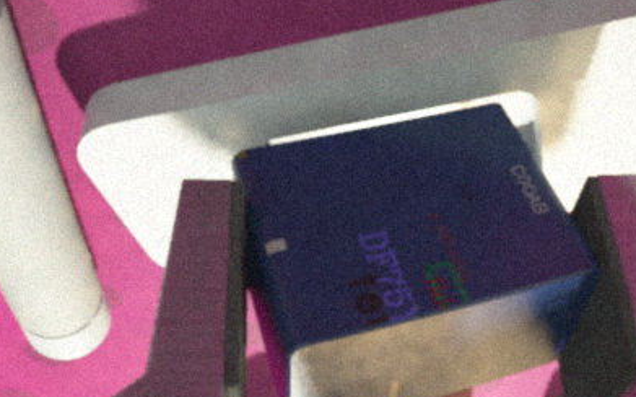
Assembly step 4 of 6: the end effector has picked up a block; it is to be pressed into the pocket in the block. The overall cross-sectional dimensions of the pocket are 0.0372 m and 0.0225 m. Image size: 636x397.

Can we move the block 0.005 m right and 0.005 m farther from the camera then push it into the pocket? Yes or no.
No. Swing the block's tail end 15 degrees left and 2 degrees farther from the camera, pivoting on its leading end. Turn it 17 degrees counterclockwise, as seen from its tail end. Then make that move, and push it straight in.
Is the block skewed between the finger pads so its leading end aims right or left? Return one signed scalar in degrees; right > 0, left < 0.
-14
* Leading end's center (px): (368, 179)
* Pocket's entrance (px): (405, 170)
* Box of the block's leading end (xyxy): [229, 97, 505, 254]
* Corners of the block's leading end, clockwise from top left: (229, 149), (505, 97), (479, 202), (236, 254)
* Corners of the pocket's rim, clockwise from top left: (247, 144), (537, 87), (545, 191), (294, 237)
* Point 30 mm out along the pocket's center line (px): (428, 376)
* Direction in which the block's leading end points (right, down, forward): [-0.23, -0.65, 0.73]
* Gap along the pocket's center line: 0.005 m
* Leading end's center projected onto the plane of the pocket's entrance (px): (365, 149)
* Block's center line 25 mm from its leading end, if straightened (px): (382, 361)
